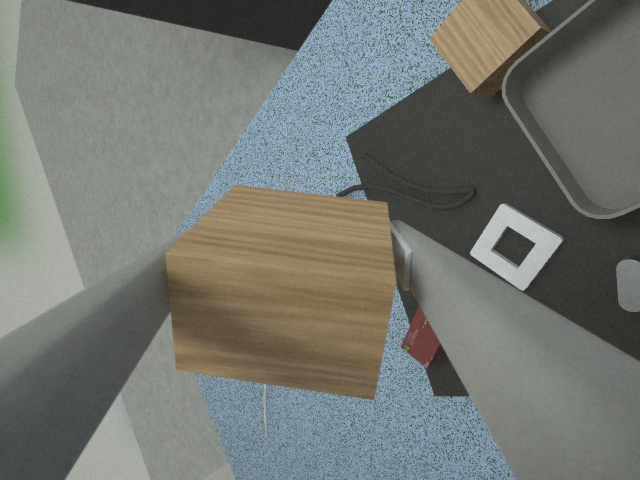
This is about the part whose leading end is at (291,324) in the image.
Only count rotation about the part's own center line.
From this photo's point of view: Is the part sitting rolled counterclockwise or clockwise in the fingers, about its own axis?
clockwise

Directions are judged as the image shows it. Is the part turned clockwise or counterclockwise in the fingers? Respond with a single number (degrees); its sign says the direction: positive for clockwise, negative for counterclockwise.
9
